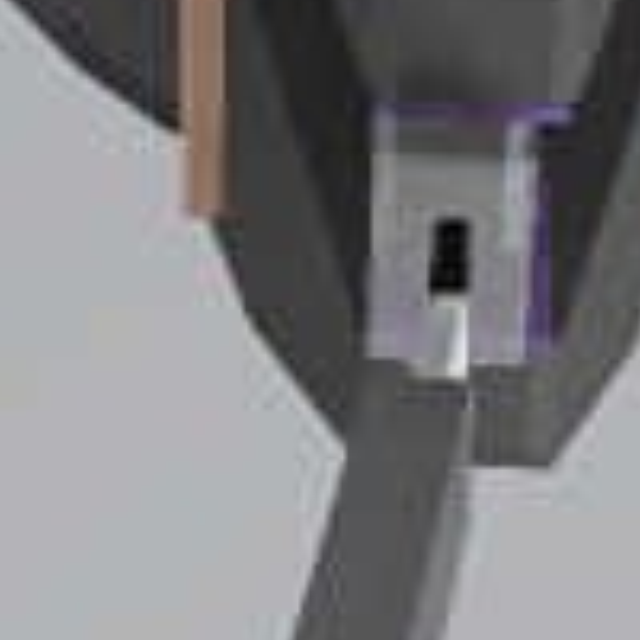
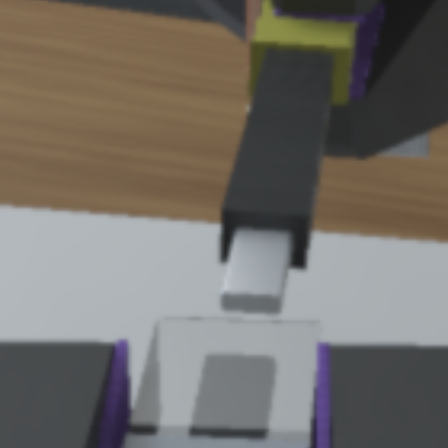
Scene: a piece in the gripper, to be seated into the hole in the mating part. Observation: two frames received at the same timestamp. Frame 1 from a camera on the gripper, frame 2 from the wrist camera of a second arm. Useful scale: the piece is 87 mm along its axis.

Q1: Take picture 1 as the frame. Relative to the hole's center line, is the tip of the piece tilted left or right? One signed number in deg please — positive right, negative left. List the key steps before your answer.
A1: Tip at (449, 336)
20 mm back along its center line: (397, 537)
If it were straight, that would be at (449, 540)
The difference has a component of 51.7 px left
At about 24.27 px/mm, that's 51.7 / 24.27 = 2.1 mm
Its back end leans asin(2.1 / 20) = 6° that way, so its tip points right
Answer: 6

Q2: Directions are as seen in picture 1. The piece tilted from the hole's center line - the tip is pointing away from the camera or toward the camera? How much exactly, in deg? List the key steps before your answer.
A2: Tip at (449, 336)
20 mm back along its center line: (397, 537)
If it were straight, that would be at (449, 540)
The difference has a component of 1.7 px toward the camera
At about 21.83 px/mm, that's 1.7 / 21.83 = 0.1 mm
Its back end leans asin(0.1 / 20) = 0° that way
Answer: 0°
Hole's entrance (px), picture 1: (450, 264)
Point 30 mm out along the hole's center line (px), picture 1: (450, 560)
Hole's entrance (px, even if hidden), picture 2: (240, 366)
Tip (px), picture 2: (250, 303)
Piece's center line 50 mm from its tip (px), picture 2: (296, 87)
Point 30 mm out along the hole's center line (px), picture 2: (274, 165)
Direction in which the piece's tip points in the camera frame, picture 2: [-0.05, 0.42, -0.91]
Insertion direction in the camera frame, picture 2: [-0.06, 0.51, -0.86]
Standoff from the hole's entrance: 8.2 mm
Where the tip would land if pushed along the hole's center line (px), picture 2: (239, 366)
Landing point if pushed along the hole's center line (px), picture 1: (449, 265)

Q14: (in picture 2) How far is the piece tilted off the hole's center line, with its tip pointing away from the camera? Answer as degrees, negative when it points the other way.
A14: -6
